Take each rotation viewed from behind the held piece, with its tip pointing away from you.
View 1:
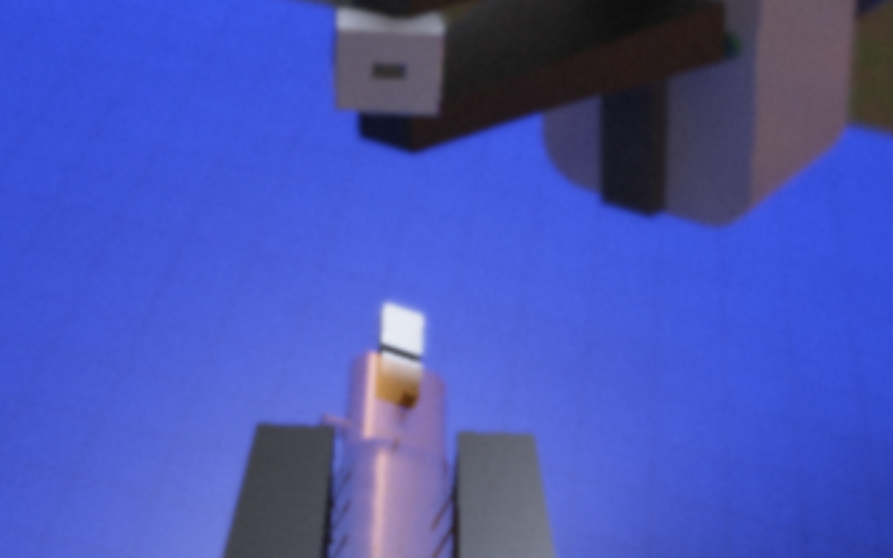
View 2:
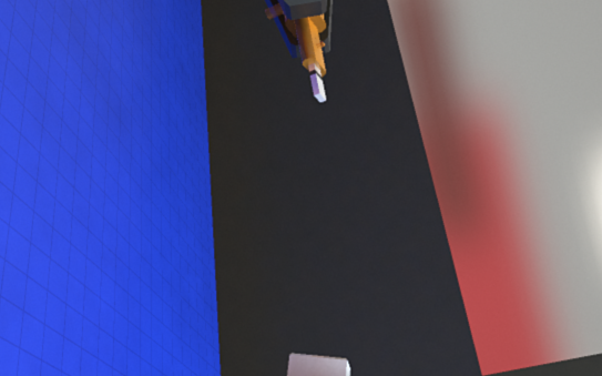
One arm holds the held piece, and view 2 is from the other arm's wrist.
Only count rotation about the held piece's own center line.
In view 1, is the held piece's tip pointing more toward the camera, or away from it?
Away

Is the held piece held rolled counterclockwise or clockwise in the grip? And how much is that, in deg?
Clockwise, 20 degrees

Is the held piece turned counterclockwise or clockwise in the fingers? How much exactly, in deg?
Clockwise, 20 degrees
